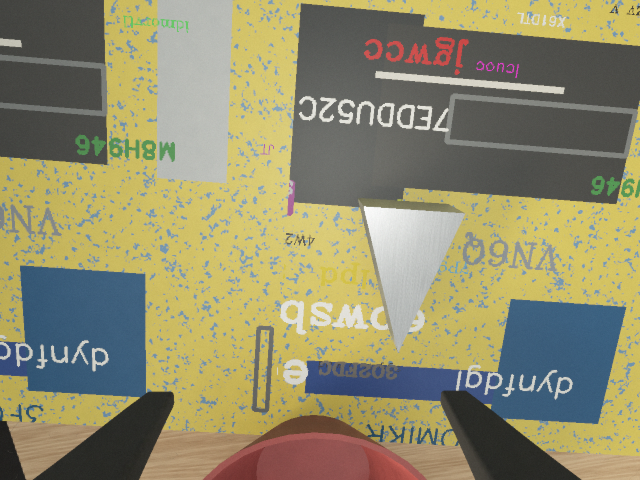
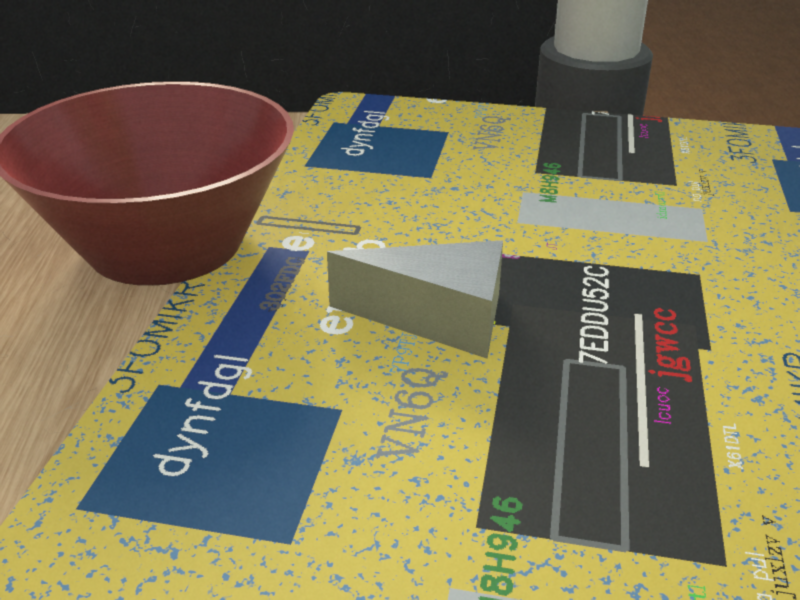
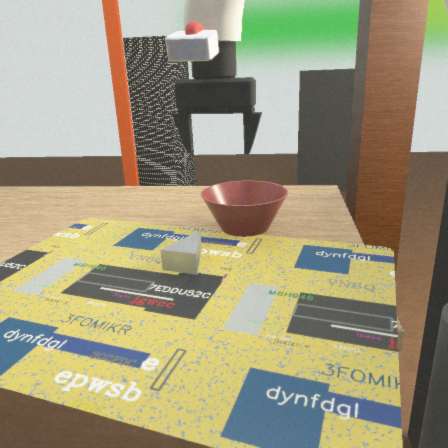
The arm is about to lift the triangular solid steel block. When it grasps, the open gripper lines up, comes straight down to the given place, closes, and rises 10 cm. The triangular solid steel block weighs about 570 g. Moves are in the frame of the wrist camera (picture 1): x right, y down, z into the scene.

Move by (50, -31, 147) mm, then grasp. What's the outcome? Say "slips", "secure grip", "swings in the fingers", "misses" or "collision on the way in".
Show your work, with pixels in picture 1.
Open fingertips: (340, 259) and (462, 259)
Their height above the table: 16 mm
Way in: clear.
The fingers overlap it by 16 mm from their tips.
Width at the pads: 34 mm
Once gripped, the pads press on it about 20° from head-on.
Weight: about 570 g
Center of mass: (403, 252), 4 mm horizontally from the middle of where it's gripped
The pads can hold that.
Answer: secure grip

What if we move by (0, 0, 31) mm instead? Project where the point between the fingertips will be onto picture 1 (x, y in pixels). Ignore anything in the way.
(310, 366)

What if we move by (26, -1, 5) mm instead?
(402, 387)

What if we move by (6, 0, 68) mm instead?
(327, 342)

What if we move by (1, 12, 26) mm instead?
(313, 407)

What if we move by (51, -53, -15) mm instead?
(522, 193)

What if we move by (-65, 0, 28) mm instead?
(110, 369)
